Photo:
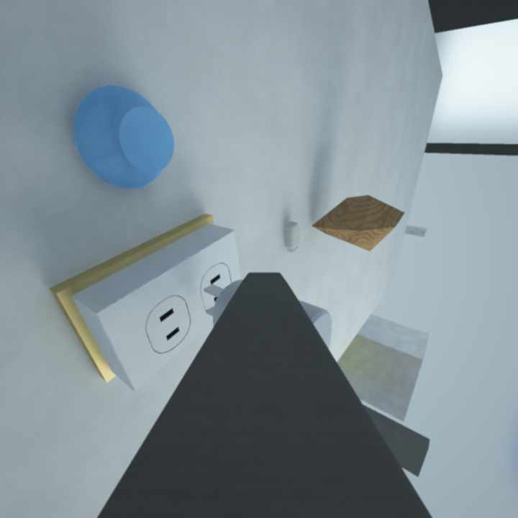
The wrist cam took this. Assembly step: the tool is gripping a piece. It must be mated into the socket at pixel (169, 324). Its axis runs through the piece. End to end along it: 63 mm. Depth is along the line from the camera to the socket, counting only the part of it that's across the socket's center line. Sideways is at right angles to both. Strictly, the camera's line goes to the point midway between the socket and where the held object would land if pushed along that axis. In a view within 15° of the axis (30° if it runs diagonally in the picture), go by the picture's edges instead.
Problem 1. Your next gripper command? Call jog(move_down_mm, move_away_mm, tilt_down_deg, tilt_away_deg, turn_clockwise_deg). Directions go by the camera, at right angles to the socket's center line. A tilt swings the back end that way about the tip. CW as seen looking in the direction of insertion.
jog(20.1, -5.2, -1, 4, -10)
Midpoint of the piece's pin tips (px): (208, 298)
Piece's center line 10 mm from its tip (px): (222, 304)
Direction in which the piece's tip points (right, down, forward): [-0.77, -0.22, 0.60]
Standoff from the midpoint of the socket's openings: 9.9 mm
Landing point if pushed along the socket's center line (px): (195, 292)
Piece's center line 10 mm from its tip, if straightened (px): (223, 304)
